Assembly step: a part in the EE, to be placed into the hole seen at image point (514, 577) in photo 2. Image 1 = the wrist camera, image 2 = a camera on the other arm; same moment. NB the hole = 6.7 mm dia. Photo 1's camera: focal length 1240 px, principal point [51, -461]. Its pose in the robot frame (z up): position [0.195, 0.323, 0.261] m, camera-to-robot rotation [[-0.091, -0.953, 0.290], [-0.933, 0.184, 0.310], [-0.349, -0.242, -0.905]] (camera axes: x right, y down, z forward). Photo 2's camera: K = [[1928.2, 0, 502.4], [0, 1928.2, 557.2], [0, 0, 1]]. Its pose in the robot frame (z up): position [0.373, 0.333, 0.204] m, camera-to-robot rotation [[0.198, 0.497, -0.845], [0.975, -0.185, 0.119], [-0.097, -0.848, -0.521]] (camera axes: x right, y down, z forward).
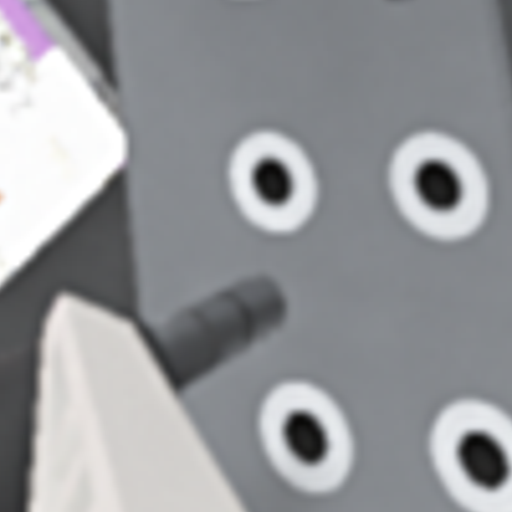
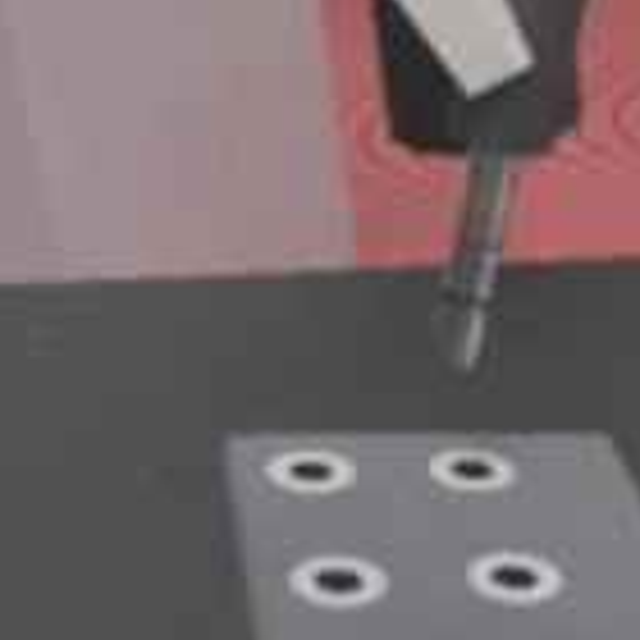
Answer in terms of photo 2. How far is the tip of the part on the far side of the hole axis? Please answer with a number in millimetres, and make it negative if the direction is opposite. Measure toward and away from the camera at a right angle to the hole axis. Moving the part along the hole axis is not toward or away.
4

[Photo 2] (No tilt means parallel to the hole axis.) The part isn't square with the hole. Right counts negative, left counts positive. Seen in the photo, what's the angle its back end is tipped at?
-6°

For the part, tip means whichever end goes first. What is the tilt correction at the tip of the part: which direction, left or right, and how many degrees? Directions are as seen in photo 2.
Right, 6°

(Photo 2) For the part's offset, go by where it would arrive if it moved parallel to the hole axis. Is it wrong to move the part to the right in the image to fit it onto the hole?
No

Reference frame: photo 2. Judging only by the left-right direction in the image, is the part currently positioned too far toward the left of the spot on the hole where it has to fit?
Yes
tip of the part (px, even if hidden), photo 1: [266, 301]
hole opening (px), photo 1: [272, 181]
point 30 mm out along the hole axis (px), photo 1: [181, 236]
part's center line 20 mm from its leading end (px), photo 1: [175, 352]
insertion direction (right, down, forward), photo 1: [0.52, 0.20, 0.83]
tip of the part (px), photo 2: [452, 361]
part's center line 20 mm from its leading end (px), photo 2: [483, 215]
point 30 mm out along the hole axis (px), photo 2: [537, 373]
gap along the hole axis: 29 mm
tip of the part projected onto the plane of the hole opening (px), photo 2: [435, 553]
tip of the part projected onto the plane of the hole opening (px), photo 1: [345, 237]

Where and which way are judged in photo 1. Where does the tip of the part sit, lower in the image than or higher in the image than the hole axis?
lower

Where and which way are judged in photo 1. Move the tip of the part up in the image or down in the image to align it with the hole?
up
